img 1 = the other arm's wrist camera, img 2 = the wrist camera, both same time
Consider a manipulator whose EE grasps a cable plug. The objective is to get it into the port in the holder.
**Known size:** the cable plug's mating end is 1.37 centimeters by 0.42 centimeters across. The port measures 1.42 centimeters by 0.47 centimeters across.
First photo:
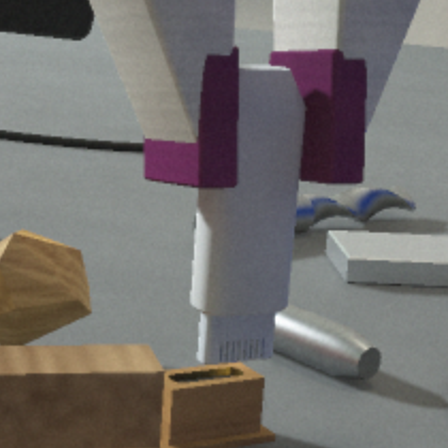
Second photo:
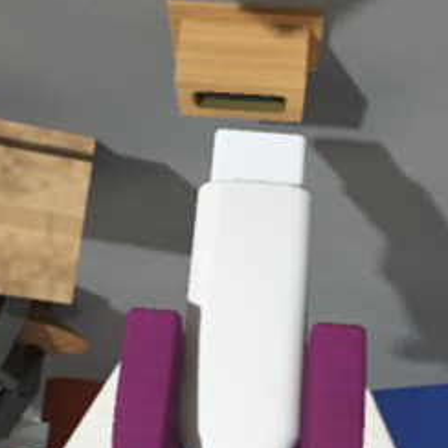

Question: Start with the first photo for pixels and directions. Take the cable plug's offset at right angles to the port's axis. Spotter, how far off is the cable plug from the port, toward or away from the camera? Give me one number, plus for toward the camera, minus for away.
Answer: +1.1 mm

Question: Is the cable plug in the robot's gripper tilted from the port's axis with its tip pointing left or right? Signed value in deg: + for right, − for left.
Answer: 0

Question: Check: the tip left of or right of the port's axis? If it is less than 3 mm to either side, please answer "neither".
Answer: right

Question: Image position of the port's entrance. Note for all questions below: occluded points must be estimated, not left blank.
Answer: (206, 374)

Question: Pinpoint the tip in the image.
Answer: (235, 358)

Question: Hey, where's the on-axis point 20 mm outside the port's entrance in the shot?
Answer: (214, 264)

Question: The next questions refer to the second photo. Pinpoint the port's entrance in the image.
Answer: (240, 102)

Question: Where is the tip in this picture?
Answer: (261, 138)

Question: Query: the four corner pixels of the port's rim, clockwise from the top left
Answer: (190, 90), (288, 96), (287, 113), (193, 108)

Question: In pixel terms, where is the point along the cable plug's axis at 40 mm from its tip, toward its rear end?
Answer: (240, 403)

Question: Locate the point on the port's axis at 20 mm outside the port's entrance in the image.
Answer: (228, 228)

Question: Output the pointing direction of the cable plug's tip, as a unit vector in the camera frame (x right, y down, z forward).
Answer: [0.08, -0.96, 0.26]

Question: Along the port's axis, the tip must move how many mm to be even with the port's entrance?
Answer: 3.8 mm

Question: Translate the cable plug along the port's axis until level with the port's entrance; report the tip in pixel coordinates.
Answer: (262, 116)

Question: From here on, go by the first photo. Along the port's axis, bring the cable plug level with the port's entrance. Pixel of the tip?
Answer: (233, 379)
